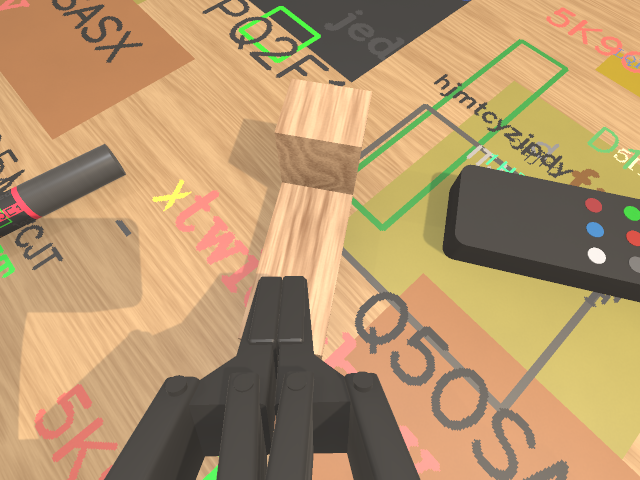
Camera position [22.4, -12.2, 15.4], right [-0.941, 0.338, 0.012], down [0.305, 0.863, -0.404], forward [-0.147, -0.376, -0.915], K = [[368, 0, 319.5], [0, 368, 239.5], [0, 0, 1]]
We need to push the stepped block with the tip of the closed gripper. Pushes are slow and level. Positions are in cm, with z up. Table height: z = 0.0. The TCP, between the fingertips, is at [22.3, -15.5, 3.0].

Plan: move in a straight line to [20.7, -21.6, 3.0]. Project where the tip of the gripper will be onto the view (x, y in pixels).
[277, 152]

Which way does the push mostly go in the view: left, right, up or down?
up

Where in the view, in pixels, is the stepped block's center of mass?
[313, 200]

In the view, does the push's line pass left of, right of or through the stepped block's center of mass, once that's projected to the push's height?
Left of it

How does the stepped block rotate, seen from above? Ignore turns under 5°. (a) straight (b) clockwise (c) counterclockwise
b

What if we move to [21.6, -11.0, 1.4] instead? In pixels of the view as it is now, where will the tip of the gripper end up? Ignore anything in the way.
[347, 431]

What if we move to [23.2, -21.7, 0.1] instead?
[231, 202]
